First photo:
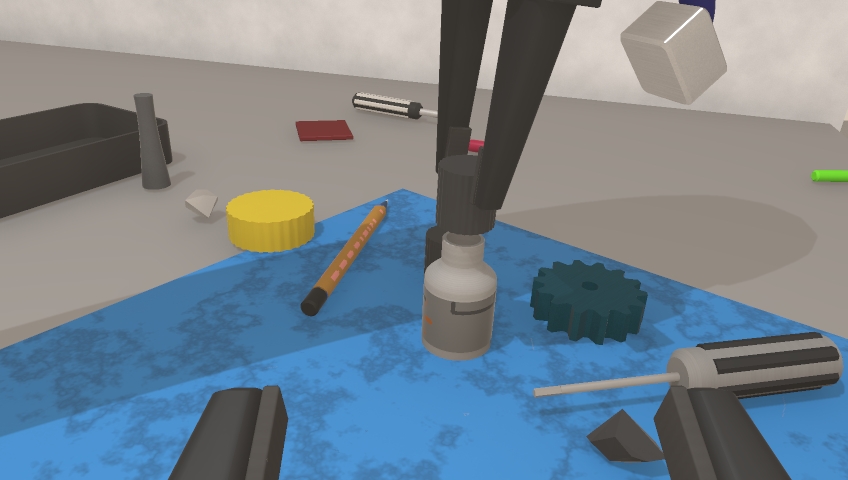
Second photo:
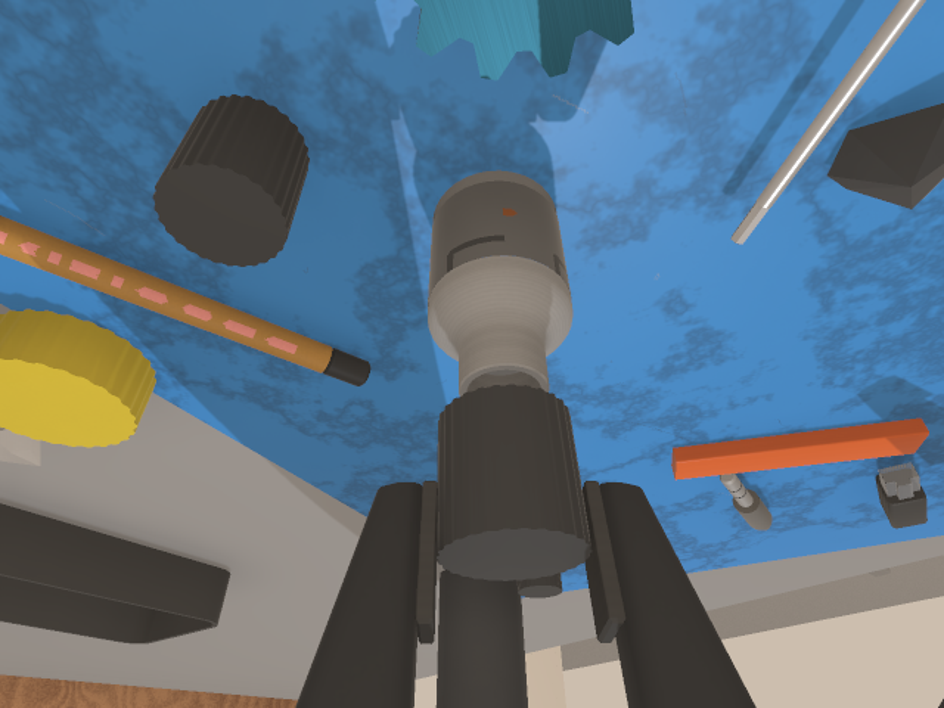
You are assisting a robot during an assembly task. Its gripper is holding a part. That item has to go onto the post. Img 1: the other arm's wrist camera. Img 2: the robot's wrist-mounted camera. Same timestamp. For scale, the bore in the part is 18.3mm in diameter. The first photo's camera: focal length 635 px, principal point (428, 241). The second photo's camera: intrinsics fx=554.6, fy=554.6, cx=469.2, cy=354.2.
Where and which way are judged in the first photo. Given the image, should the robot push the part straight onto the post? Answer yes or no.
Yes. It's lined up and straight, so slide it straight on.
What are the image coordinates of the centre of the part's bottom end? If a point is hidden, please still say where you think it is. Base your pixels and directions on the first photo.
(465, 222)
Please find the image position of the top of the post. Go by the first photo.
(463, 237)
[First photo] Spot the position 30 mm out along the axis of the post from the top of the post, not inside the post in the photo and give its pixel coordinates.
(469, 166)
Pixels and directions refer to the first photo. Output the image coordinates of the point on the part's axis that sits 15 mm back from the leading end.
(468, 187)
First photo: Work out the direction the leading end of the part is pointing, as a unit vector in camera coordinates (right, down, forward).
[-0.05, 0.89, 0.45]
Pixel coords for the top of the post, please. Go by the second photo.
(503, 392)
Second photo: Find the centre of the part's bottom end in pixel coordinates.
(503, 422)
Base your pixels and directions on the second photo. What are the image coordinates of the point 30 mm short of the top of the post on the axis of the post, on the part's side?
(512, 553)
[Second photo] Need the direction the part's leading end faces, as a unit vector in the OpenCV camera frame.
[-0.02, -0.78, 0.62]
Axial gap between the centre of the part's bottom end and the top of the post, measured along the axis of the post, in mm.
6.7 mm
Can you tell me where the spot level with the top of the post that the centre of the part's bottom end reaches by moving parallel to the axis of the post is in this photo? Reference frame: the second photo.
(502, 391)
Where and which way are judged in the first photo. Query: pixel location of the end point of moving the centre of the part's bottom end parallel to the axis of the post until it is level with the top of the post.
(463, 237)
